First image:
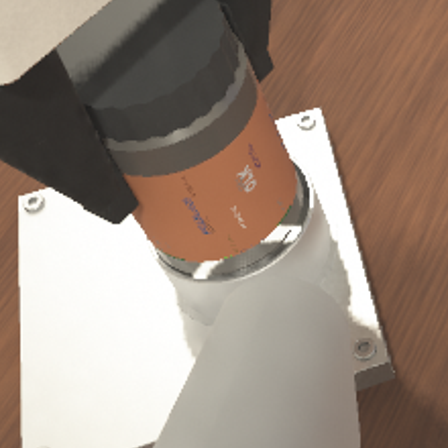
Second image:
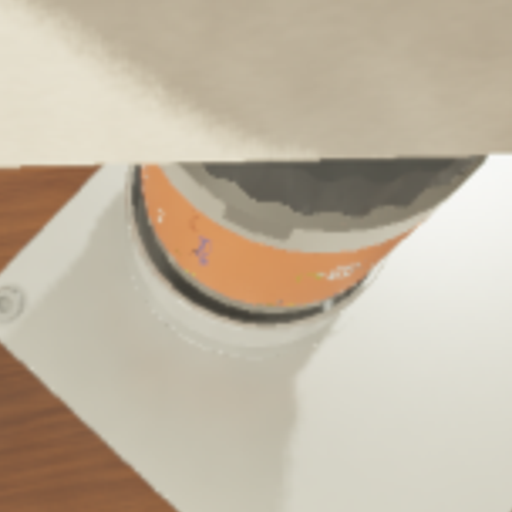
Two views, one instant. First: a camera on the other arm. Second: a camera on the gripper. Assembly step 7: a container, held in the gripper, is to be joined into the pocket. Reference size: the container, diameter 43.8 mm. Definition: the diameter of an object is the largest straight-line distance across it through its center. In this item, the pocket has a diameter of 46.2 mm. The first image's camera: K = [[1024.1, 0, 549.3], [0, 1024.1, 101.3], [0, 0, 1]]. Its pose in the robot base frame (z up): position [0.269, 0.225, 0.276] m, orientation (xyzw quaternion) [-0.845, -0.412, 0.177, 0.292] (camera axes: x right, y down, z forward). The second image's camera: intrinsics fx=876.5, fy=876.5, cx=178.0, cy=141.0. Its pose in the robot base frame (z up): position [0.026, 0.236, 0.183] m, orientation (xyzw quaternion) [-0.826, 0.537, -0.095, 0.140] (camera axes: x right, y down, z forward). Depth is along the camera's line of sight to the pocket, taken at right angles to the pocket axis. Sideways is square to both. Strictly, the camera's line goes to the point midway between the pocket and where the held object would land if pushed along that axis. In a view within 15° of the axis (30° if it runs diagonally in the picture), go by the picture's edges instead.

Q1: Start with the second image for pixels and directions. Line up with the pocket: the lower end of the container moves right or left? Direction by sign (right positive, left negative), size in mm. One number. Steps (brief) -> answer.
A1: Lower end at x=268, y=189, pocket at x=262, y=192
Gap along the axis ≈ 0.2 mm
Pushed straight in, it lands at x=268, y=189
Its miss has a component of 4.9 px right
Scale that way ≈ 5.71 px/mm
Offset = 4.9 / 5.71 = 0.9 mm
=> -0.9
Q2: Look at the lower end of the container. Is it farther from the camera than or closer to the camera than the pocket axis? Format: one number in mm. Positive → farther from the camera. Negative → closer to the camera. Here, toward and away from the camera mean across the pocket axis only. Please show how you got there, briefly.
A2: The second image: lower end at x=268, y=189, pocket at x=262, y=192
The first image: lower end at x=229, y=212, pocket at x=230, y=209
Let g be the gap along the axis, d the offset away from the second image's camera, and s the offset to the right in the second image
s ≈ 0.9 mm
In the second image it looks 0.8 mm out along the axis: 0.29 g + 0.96 d - 0.01 s = 0.8
In the first image it looks -0.5 mm out along the axis: 0.63 g - 0.77 d - 0.1 s = -0.5
Solving: g = 0.3 mm, d = 0.8 mm
=> +0.8
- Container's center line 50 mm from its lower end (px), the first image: x=169, y=102
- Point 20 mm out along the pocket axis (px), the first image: x=208, y=168
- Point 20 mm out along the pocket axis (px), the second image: x=275, y=156
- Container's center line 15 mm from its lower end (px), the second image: x=278, y=163
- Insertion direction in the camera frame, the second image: [-0.01, 0.33, 0.94]
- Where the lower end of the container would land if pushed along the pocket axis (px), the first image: x=229, y=213
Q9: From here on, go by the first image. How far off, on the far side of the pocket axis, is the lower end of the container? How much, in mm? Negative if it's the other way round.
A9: -0.9
